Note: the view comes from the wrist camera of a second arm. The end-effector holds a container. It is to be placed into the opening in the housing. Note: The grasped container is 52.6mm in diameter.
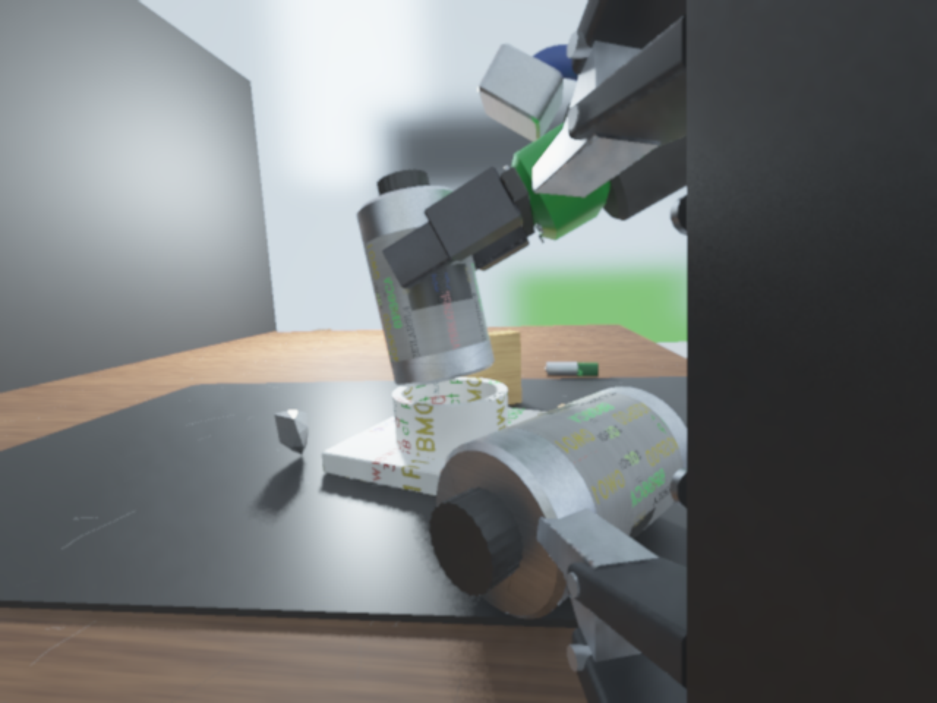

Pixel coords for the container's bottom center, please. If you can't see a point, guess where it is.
[445, 374]
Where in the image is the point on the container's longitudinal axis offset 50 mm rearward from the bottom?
[424, 279]
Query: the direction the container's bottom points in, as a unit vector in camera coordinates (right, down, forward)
[0.21, 0.97, 0.08]
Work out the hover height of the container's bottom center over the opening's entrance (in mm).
12.1 mm
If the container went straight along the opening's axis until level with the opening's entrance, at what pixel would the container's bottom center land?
[446, 397]
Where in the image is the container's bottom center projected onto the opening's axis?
[449, 369]
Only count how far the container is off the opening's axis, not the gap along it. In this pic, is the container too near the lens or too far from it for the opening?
Too near
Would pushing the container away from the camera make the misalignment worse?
No
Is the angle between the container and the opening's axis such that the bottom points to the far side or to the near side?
near side
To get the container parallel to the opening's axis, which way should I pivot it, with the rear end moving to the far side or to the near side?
near side
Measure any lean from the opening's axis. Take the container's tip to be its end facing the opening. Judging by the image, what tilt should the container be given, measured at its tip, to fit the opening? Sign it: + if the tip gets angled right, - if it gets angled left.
-9.9°
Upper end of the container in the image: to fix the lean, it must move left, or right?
right
